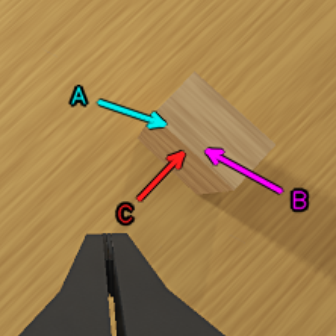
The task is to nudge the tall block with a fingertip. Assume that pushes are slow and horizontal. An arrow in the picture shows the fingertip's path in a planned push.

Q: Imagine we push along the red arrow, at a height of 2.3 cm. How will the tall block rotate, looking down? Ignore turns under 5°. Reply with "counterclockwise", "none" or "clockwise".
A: none
